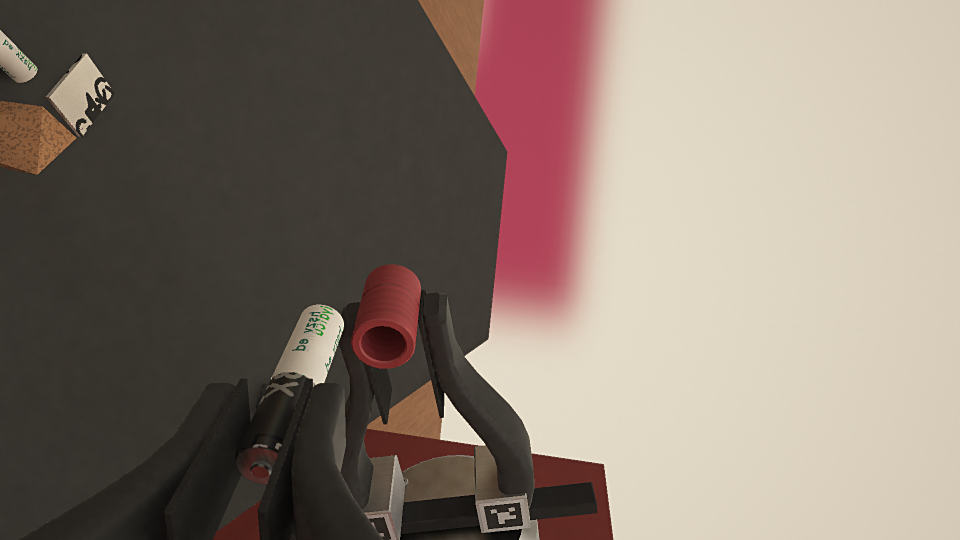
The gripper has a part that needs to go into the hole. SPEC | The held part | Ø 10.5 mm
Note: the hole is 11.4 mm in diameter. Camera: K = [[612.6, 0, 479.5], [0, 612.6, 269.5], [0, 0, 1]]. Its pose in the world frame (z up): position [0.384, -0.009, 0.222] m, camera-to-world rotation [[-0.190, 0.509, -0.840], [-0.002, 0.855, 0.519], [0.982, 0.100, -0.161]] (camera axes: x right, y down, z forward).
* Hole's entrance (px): (383, 345)
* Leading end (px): (322, 321)
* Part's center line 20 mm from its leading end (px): (299, 377)
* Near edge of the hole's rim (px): (387, 327)
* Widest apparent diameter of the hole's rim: 44 px
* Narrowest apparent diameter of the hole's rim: 35 px
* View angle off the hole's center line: 39°
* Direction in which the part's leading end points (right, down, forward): [0.03, -0.52, 0.85]
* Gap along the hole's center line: 4 mm
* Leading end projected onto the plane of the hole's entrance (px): (325, 311)
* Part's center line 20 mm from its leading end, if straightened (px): (304, 376)

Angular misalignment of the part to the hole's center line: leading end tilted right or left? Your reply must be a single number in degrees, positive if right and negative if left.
3

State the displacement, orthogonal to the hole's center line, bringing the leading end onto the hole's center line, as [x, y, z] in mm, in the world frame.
[-2.9, 10.8, 12.9]

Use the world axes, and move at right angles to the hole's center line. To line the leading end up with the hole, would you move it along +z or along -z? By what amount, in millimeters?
13 mm +z

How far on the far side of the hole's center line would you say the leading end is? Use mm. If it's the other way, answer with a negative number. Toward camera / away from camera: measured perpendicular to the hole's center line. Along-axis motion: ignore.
-6

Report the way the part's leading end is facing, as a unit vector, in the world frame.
[-0.99, 0.00, -0.16]

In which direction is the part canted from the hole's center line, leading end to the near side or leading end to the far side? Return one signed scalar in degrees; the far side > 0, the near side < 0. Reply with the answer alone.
-1
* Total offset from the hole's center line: 17 mm
